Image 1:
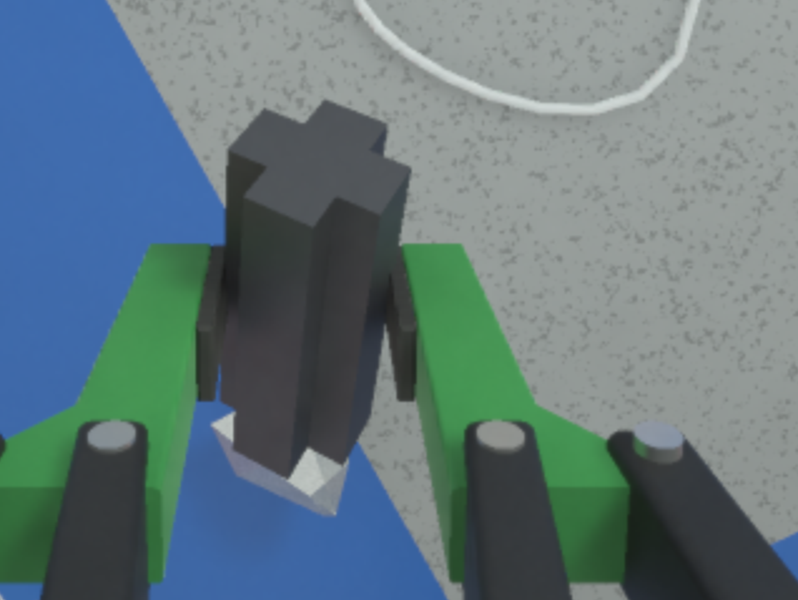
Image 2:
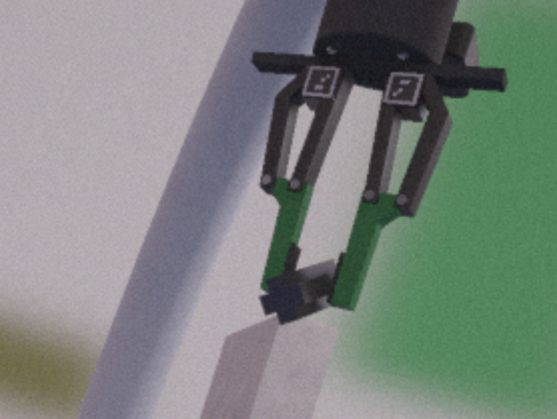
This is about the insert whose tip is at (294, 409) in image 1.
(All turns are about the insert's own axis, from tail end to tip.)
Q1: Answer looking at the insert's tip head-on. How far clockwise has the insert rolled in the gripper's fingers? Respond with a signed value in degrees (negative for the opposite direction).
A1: -28

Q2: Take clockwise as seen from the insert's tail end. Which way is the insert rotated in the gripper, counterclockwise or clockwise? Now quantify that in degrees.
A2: Clockwise, 28°

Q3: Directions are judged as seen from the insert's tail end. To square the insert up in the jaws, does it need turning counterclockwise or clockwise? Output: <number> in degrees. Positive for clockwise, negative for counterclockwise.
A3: -28
